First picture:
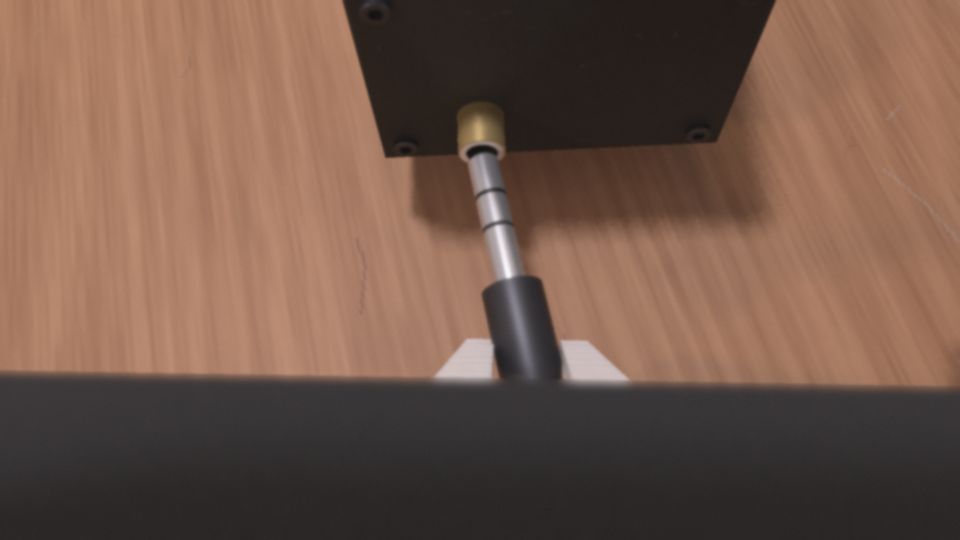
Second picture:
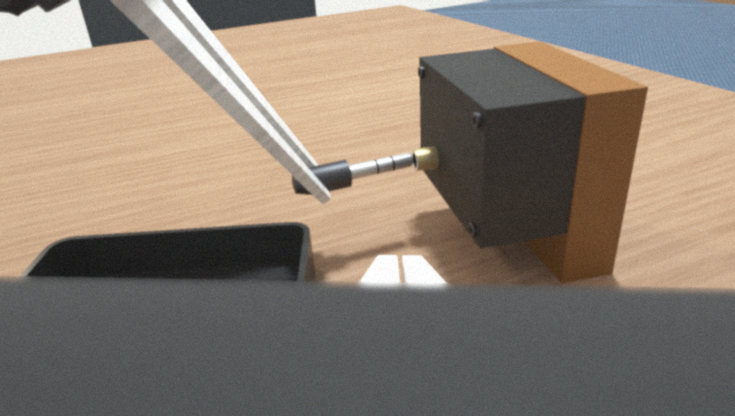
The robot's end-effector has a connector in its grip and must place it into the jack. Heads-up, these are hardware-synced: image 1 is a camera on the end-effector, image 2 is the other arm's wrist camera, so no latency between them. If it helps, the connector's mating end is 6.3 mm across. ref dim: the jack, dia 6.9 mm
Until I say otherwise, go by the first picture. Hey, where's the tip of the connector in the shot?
(482, 158)
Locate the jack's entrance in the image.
(482, 153)
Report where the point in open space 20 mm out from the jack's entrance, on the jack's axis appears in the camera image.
(485, 238)
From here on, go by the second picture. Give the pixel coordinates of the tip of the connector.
(411, 159)
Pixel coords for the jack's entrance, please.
(414, 160)
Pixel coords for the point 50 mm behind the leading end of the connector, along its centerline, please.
(302, 183)
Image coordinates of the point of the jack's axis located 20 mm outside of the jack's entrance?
(371, 166)
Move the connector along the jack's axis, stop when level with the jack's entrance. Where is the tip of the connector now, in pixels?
(414, 158)
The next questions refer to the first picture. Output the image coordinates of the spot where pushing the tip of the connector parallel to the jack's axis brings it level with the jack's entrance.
(481, 151)
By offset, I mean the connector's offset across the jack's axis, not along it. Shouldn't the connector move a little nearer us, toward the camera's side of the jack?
No
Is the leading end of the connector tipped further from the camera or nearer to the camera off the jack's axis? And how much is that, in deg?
Further, 0.2°
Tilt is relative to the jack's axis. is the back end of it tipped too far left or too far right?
right
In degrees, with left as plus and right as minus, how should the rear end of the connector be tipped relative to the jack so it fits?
+9.3°
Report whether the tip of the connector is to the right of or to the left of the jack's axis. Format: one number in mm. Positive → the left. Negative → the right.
0.0
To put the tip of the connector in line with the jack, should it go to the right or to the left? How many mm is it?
0.0 mm
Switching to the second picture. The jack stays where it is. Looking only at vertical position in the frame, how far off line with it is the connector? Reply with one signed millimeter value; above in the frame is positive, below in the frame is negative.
+0.6 mm
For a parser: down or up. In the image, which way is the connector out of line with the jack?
up
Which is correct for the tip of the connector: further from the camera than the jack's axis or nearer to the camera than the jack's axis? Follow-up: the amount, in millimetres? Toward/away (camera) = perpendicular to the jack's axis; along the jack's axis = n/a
Nearer, 0.3 mm
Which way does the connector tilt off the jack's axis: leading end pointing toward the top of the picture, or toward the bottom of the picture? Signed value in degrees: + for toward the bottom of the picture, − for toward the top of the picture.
-3.9
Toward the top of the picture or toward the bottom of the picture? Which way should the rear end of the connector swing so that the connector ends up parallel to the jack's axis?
Up
